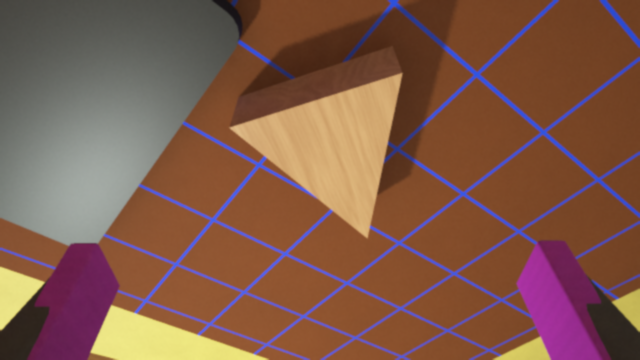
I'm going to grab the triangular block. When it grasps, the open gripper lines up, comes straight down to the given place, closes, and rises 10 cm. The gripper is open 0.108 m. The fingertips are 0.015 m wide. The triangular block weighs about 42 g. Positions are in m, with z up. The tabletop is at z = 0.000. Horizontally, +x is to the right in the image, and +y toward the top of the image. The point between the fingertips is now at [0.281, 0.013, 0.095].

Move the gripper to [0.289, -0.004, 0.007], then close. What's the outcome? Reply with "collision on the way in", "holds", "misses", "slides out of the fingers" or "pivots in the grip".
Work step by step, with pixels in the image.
Open fingertips: [215, 135] and [454, 135]
Their height above the table: 0.007 m
Way in: clear.
The fingers overlap it by 0.018 m from their tips.
Width at the pads: 0.052 m
Once gripped, the pads press on it about 25° from head-on.
Weight: about 42 g
Center of mass: [332, 138], 0.005 m horizontally from the middle of where it's gripped
The pads can hold that.
Answer: holds
